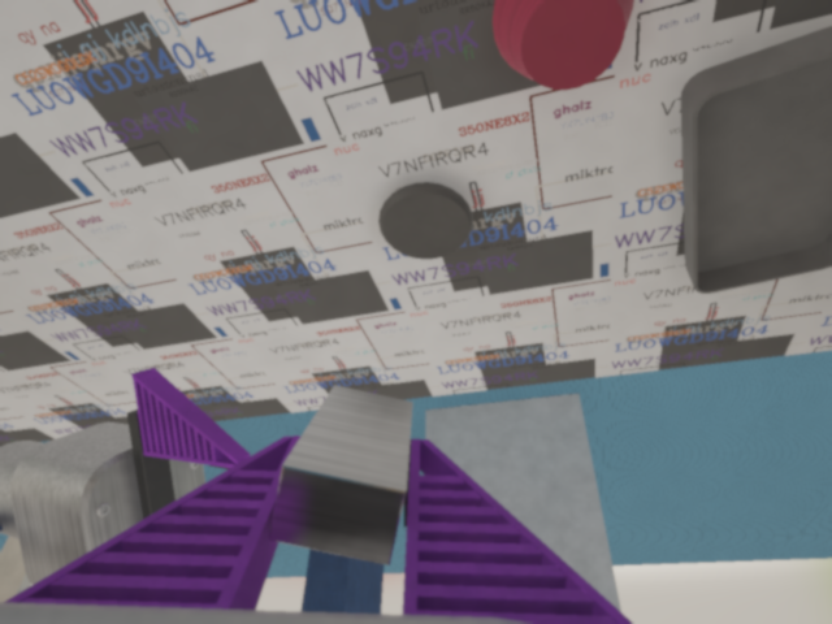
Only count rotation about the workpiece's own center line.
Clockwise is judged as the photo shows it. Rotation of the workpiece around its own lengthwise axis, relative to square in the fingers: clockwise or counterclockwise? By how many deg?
Clockwise, 11°

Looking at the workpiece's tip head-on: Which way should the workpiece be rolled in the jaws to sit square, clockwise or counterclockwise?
Clockwise

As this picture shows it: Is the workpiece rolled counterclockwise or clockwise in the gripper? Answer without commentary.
Clockwise
